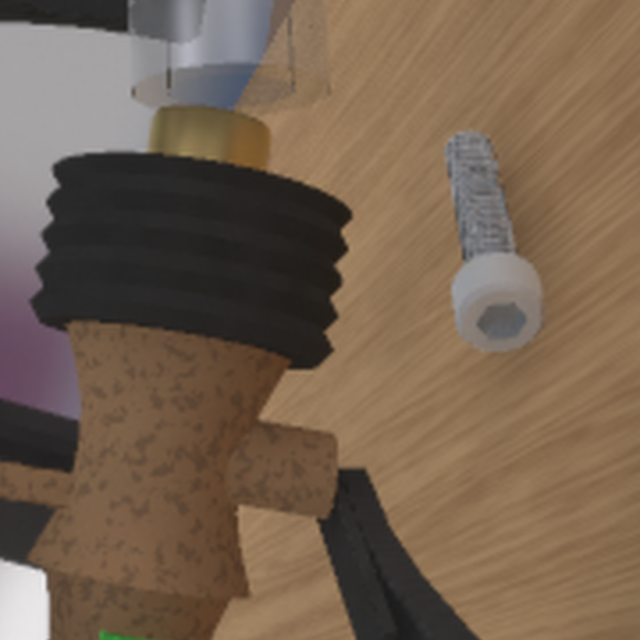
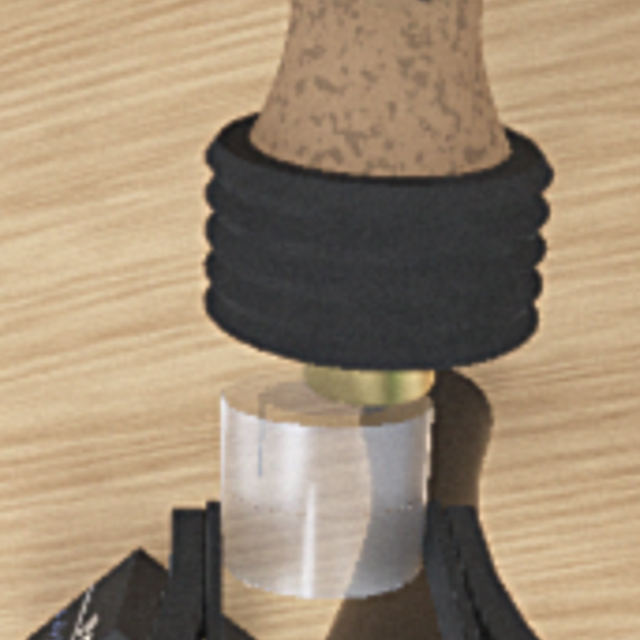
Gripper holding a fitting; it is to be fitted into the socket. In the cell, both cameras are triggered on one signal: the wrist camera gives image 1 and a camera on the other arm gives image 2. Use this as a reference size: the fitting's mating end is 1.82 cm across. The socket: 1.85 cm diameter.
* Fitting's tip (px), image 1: (212, 122)
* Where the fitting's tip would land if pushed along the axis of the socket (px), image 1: (211, 101)
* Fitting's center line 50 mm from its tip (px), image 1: (159, 456)
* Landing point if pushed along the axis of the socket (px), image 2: (366, 402)
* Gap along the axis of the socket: 3.4 mm
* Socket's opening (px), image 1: (231, 91)
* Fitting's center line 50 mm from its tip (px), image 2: (385, 13)
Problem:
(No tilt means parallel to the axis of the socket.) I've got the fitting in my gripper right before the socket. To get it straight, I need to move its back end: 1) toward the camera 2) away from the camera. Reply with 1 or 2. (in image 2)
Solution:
2
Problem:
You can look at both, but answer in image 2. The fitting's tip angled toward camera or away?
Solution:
away
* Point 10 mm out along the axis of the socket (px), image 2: (330, 326)
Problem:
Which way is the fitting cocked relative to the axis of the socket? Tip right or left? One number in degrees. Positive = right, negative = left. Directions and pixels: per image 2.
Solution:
-1
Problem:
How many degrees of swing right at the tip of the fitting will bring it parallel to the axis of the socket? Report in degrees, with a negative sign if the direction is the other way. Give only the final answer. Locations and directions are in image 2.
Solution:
1
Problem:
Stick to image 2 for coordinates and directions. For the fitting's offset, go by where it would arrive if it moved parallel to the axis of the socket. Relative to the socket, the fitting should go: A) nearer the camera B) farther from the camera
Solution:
B
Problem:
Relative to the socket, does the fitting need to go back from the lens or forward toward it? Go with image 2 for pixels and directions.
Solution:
Back from the lens, 1.9 mm.
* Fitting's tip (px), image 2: (367, 379)
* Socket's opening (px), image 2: (327, 397)
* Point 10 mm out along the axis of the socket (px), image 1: (233, 158)
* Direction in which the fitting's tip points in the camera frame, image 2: [0.00, 0.88, 0.47]
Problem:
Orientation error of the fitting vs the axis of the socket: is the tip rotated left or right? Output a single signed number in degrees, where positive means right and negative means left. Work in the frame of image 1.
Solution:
10
